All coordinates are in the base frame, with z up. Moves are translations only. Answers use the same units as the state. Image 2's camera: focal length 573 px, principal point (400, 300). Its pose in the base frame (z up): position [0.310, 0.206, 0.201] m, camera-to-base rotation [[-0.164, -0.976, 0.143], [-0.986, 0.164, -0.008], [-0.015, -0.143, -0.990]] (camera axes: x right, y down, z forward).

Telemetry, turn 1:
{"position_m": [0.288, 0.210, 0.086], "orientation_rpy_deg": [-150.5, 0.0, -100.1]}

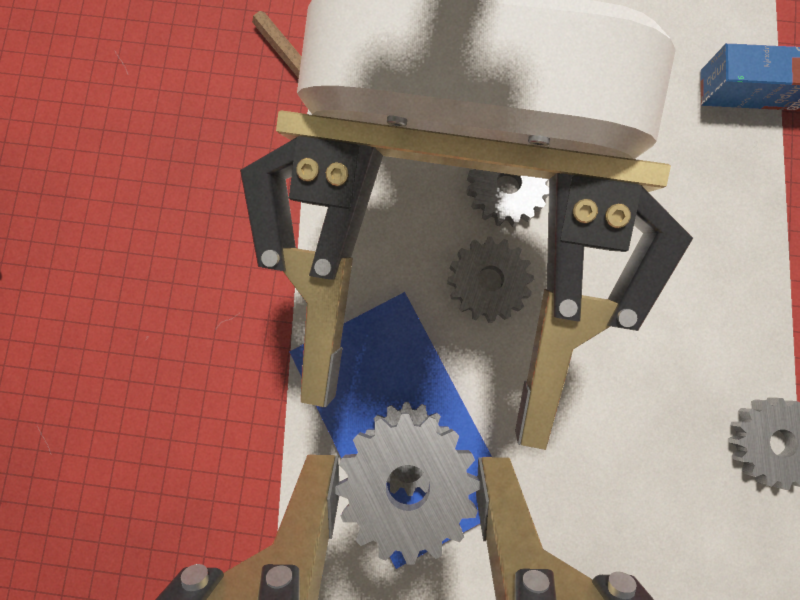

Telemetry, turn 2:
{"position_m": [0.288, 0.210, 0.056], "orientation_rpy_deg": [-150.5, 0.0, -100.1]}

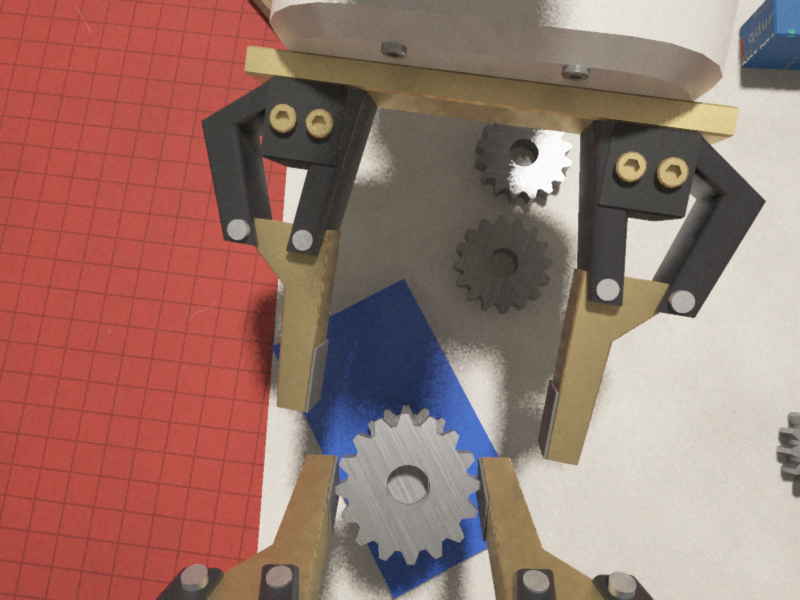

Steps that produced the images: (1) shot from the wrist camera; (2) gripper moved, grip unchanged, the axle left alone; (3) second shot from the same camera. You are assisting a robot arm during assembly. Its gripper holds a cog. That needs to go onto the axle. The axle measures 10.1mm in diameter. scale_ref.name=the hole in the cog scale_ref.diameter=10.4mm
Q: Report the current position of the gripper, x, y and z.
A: [0.288, 0.210, 0.056]

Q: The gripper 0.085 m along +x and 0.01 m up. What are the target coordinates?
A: [0.373, 0.210, 0.066]

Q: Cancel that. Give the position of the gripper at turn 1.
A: [0.288, 0.210, 0.086]

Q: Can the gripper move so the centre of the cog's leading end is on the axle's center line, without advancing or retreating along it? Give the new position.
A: [0.288, 0.210, 0.056]
